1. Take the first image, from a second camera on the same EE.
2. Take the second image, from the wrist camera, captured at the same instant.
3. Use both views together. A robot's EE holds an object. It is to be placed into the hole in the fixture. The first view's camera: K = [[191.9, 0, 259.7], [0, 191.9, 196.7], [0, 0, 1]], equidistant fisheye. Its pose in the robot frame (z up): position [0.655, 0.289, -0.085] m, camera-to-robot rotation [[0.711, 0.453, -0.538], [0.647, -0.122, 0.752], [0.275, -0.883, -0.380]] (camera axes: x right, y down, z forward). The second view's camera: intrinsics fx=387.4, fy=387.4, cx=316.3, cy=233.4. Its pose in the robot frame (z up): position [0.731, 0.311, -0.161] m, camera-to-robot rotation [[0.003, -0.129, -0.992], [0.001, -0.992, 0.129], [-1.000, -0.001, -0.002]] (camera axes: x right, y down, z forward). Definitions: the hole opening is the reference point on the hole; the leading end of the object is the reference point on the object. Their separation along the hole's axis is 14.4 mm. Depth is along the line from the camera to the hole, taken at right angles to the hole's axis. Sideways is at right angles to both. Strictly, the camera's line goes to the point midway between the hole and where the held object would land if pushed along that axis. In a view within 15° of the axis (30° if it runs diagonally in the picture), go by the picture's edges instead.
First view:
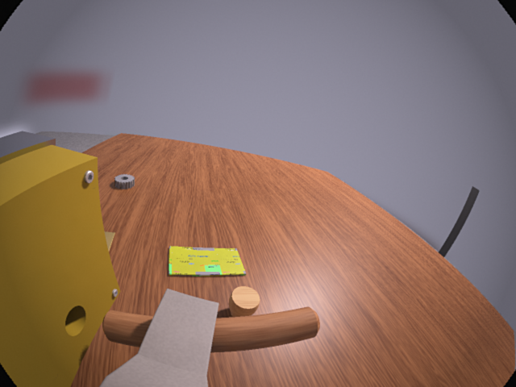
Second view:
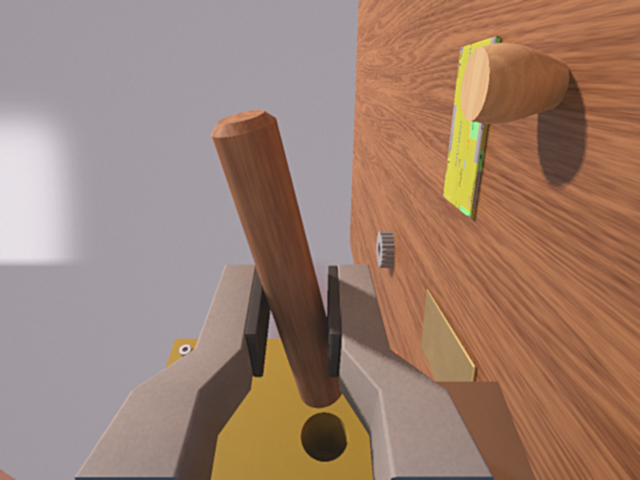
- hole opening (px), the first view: (76, 321)
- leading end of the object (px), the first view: (108, 325)
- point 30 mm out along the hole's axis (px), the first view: (137, 355)
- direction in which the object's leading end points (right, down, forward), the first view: [-0.98, 0.01, -0.20]
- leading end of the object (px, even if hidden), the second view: (322, 392)
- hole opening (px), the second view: (324, 435)
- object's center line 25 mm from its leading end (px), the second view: (304, 330)
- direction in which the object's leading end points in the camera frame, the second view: [0.20, 0.86, 0.48]
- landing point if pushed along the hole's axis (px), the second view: (322, 415)
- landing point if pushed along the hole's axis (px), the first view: (82, 309)

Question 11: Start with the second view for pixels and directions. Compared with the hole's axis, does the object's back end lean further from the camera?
yes

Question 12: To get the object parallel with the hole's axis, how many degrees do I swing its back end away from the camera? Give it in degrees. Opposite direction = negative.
-11

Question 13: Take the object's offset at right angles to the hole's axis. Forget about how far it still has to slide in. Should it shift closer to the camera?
Yes

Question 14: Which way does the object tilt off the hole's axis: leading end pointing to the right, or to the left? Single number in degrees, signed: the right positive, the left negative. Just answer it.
12

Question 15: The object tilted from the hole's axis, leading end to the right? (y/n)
yes
